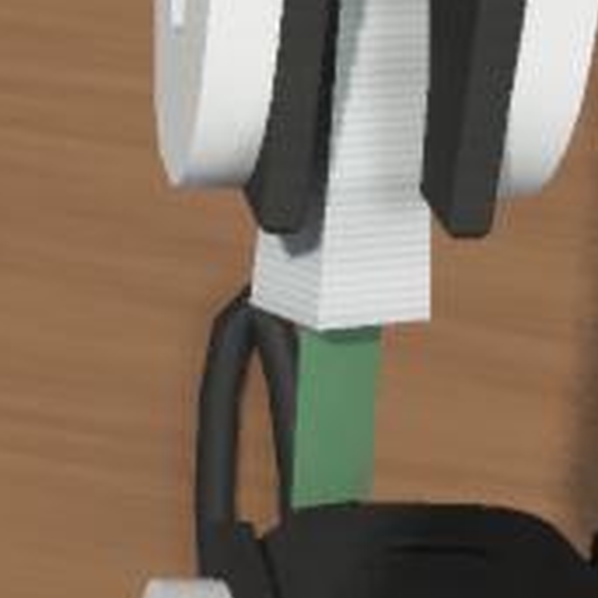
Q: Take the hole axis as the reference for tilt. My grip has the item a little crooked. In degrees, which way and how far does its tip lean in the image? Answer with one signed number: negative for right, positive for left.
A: -3°
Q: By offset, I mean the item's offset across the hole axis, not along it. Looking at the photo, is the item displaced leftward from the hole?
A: Yes
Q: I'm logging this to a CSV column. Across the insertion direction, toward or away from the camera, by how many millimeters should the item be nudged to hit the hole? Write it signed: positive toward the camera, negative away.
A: 3.3
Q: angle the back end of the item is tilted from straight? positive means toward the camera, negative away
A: -6°
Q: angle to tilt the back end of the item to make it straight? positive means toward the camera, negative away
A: +6°
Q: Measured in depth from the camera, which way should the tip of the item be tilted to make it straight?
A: Away from the camera
